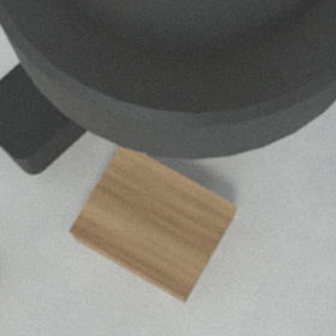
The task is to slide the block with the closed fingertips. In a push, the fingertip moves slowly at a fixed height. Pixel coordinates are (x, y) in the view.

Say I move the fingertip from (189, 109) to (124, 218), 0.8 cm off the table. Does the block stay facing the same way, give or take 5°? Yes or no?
No

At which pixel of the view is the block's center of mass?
(154, 224)
